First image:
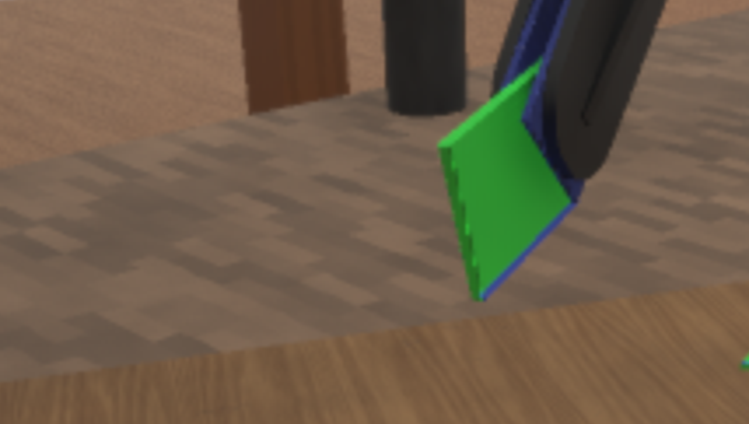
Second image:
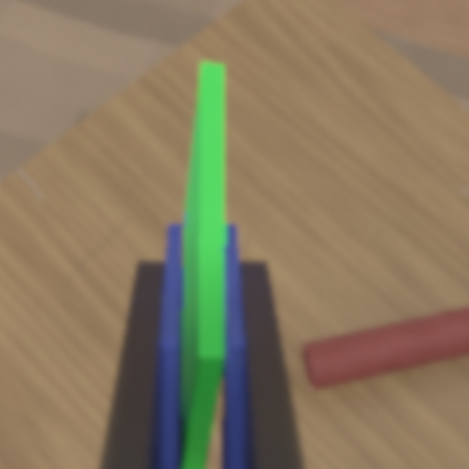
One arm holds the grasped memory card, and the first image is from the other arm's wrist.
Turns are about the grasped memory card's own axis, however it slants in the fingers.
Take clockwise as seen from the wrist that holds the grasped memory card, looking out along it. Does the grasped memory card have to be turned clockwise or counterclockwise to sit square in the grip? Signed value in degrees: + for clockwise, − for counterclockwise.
-4
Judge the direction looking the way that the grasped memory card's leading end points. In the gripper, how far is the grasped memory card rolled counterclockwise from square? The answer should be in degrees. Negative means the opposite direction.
-4
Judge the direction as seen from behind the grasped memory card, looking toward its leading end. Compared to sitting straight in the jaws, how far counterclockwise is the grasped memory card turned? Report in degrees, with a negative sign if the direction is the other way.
-4
